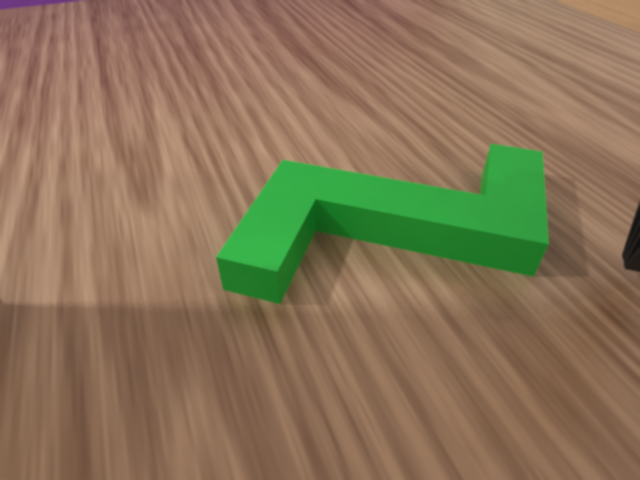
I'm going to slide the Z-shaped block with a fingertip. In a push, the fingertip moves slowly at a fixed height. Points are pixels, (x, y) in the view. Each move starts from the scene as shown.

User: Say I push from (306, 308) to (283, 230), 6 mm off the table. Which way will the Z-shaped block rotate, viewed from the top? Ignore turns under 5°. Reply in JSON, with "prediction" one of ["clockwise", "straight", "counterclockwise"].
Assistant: {"prediction": "clockwise"}

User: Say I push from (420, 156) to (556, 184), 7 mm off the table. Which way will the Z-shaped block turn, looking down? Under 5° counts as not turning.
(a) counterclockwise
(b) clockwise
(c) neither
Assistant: b

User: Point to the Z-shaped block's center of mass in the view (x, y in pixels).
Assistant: (398, 213)
